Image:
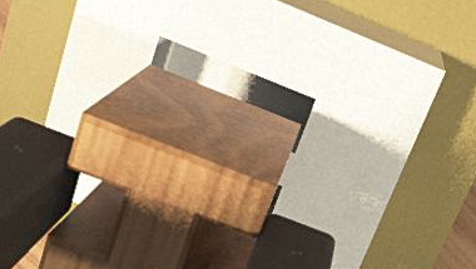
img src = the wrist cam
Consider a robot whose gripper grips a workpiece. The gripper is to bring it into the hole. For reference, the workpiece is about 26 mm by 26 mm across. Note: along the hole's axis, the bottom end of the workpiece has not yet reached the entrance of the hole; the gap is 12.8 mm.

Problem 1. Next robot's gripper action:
It's lined up and straight, so slide it straight in.
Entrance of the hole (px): [213, 140]
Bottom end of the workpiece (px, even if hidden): [203, 163]
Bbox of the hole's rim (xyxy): [119, 38, 310, 234]
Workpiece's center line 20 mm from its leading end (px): [175, 203]
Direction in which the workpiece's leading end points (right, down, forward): [-0.01, -0.39, 0.92]
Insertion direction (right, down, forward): [-0.01, -0.39, 0.92]
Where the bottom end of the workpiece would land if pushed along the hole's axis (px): [218, 142]
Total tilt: 1 degree
